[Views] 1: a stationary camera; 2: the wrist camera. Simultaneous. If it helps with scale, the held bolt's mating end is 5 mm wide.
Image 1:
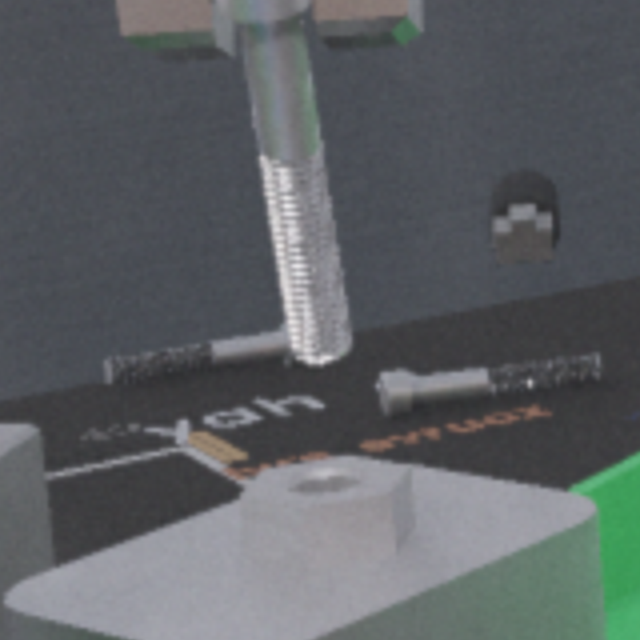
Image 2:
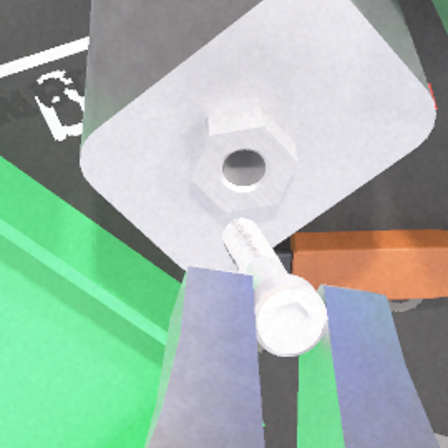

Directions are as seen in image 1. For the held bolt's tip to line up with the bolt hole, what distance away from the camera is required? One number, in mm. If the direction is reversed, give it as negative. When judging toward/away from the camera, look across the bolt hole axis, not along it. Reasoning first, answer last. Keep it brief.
Image 1: tip at (321, 346), bolt hole at (325, 480)
Image 2: tip at (241, 236), bolt hole at (244, 170)
Let g be the gap along the axis, d the offset away from image 1's camera, and s the offset to the right in image 1
s ≈ 0.7 mm
In image 1 it looks 10.7 mm out along the axis: 0.96 g + 0.28 d = 10.7
In image 2 it looks 8.3 mm out along the axis: 0.54 g + 0.83 d - 0.15 s = 8.3
Solving: g = 10.1 mm, d = 3.5 mm
So: -3.5
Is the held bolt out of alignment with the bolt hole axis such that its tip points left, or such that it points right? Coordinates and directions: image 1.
Right
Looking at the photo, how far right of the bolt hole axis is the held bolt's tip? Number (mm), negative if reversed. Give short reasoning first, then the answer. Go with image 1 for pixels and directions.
Tip at (321, 346), bolt hole at (325, 480)
Gap along the axis ≈ 10.1 mm
Pushed straight in, it lands at (333, 467)
Its miss has a component of 8.6 px right
Scale that way ≈ 12.47 px/mm
Offset = 8.6 / 12.47 = 0.7 mm
So: 0.7
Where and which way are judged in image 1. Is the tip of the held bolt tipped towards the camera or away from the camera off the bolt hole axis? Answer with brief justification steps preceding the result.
If it were straight, the held bolt would be seen about 77° from end-on
It's seen about 55° from end-on
Its back end leans 77 - 55 = 22° towards the camera, so its tip points away from the camera
So: Away
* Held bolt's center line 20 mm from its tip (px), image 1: (288, 135)
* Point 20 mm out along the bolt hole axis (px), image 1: (302, 235)
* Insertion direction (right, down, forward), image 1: [0.08, 0.98, 0.16]
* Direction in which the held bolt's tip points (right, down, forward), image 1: [0.10, 0.85, 0.51]
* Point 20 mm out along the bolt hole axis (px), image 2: (254, 260)
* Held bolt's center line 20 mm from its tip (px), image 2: (265, 278)
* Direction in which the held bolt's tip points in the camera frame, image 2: [-0.14, -0.23, 0.96]
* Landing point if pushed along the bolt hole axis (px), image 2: (237, 193)
